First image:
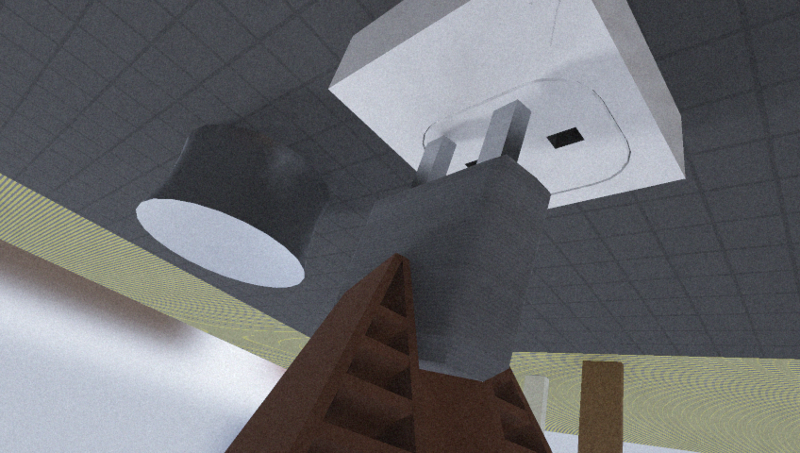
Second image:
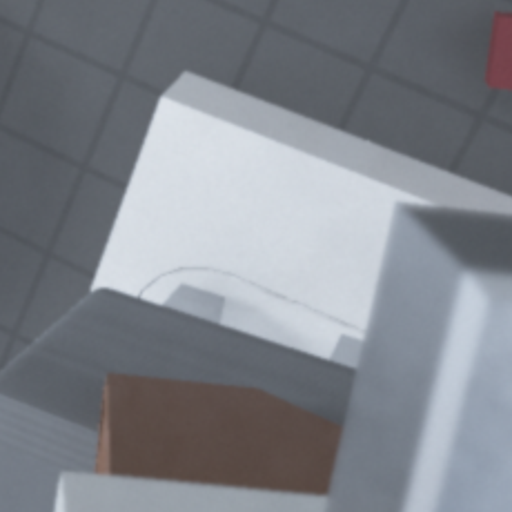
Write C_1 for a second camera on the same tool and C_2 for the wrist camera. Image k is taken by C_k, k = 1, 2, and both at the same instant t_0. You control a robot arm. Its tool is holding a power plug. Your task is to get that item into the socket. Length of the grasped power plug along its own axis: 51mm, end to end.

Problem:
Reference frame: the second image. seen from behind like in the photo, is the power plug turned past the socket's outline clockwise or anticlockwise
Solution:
anticlockwise
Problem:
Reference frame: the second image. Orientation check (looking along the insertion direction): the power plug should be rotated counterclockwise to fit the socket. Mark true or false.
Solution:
False
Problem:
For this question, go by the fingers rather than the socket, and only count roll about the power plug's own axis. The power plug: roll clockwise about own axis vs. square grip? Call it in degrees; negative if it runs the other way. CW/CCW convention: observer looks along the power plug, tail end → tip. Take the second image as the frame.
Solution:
0
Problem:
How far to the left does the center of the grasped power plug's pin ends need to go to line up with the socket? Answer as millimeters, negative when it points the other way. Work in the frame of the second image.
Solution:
0.6
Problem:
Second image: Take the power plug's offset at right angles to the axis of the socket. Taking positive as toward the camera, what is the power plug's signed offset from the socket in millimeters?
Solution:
+14.8 mm
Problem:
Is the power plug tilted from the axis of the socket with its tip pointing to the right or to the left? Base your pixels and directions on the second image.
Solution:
right
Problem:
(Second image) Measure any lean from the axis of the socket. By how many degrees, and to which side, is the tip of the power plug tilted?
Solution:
9° to the right
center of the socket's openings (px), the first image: (519, 152)
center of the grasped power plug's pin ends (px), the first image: (474, 127)
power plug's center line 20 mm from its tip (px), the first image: (447, 207)
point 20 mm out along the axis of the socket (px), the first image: (508, 224)
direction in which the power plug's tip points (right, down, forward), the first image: [0.33, -0.87, 0.36]
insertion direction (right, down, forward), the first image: [0.25, -0.84, 0.49]
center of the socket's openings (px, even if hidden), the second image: (258, 409)
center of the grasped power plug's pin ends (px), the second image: (280, 326)
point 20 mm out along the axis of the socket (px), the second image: (241, 489)
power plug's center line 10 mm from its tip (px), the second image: (261, 357)
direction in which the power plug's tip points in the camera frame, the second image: [0.44, -0.18, 0.88]
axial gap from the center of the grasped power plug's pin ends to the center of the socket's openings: 3.8 mm
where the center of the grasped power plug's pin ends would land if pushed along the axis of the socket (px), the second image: (282, 315)
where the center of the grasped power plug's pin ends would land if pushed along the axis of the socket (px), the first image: (477, 114)
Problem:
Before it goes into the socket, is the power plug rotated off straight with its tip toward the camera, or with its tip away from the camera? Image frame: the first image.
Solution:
It's rotated with its tip toward the camera.
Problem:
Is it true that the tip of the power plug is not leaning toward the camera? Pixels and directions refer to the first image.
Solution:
No
